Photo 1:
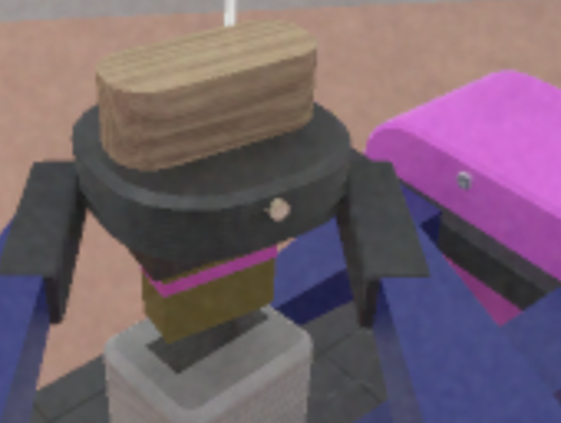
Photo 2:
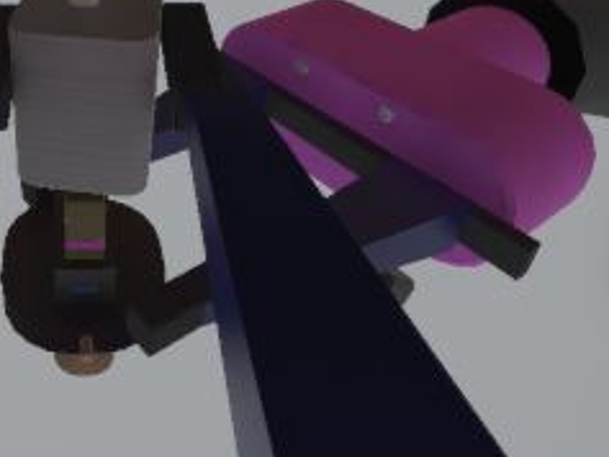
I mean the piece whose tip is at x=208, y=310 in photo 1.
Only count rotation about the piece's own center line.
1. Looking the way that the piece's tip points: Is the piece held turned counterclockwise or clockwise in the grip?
counterclockwise

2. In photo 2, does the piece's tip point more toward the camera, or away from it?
toward

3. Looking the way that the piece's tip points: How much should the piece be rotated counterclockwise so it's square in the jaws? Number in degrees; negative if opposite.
-30

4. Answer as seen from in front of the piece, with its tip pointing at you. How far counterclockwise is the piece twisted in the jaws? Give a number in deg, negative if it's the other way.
-30
